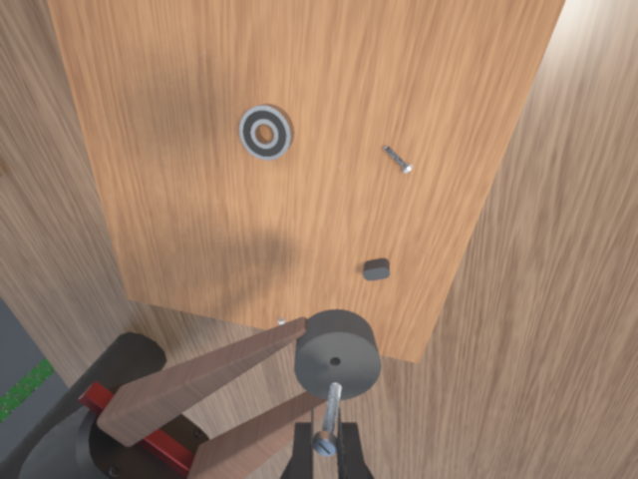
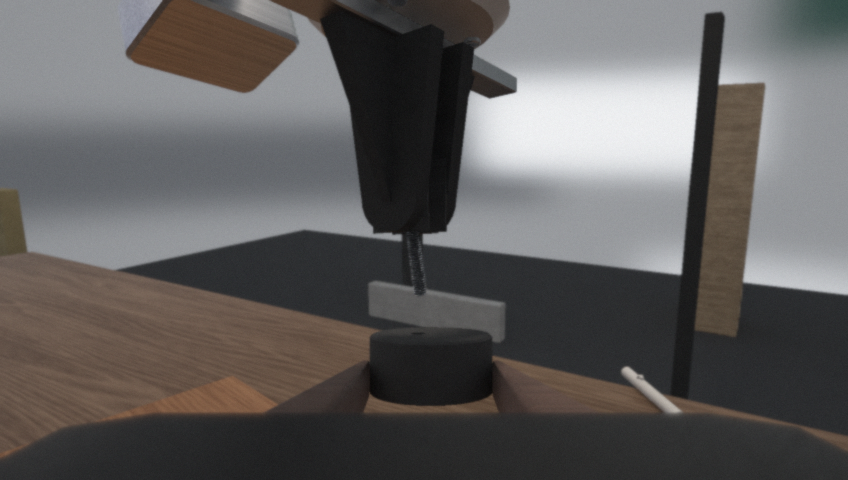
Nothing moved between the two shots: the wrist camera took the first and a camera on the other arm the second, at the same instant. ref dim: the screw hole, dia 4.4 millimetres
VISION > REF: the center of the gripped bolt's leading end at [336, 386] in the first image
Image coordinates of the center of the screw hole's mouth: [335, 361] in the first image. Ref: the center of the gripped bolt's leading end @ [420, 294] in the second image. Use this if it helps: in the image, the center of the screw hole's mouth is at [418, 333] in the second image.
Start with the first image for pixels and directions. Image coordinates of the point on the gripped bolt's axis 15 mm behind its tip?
[329, 423]

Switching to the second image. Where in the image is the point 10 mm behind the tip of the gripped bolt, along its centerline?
[416, 260]

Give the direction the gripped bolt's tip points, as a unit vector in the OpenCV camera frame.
[0.12, 0.98, 0.15]

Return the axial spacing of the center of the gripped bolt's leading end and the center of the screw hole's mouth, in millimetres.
11.3 mm

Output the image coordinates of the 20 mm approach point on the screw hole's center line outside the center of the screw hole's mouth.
[418, 264]

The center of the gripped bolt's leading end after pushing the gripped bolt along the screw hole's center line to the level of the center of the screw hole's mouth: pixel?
[420, 333]

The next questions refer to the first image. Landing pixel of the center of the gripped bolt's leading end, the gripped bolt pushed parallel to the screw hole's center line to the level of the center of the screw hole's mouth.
[334, 363]

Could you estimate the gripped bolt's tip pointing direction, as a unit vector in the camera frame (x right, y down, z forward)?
[0.21, -0.37, 0.90]

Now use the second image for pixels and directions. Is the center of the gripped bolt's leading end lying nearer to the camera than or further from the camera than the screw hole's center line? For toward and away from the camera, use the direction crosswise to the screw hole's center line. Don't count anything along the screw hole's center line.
Nearer

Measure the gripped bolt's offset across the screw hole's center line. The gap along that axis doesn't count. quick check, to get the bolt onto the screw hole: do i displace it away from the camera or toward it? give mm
away from the camera, 1.0 mm

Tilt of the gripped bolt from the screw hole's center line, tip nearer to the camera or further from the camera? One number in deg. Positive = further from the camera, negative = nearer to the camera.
+10

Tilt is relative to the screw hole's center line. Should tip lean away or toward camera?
toward

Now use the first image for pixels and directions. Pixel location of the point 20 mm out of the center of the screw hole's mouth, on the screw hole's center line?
[338, 404]

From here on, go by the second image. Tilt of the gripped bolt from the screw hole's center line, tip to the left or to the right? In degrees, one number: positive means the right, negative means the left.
+7

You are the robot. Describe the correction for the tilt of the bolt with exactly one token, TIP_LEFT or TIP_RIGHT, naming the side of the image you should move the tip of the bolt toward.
TIP_LEFT

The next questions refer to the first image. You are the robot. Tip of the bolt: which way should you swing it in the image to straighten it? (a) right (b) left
b

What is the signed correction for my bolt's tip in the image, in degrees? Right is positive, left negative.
-12°
